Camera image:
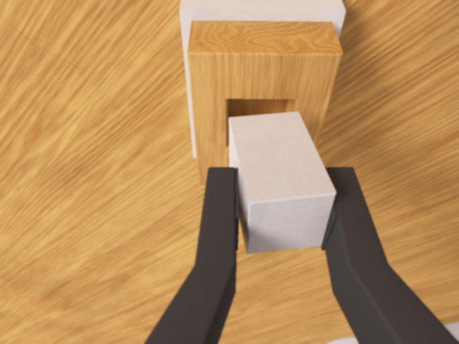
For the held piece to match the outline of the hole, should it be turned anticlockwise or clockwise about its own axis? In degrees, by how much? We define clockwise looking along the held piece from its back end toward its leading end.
0.5° clockwise

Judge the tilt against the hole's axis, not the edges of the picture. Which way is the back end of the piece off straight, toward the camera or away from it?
Toward the camera, by 5.5°.

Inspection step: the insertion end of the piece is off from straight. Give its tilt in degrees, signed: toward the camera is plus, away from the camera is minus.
-5.5°

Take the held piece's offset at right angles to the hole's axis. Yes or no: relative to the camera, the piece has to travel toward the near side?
No

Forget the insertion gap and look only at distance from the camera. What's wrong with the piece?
Too close to the camera.
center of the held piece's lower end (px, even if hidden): [261, 141]
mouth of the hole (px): [259, 125]
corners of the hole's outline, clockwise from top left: [228, 100], [295, 101], [287, 147], [227, 147]
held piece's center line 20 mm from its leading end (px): [275, 185]
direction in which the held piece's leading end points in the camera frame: [-0.14, -0.68, 0.72]
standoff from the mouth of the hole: 11.7 mm
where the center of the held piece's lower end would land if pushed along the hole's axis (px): [259, 116]
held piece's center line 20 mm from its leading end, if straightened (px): [265, 190]
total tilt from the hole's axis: 10.1°
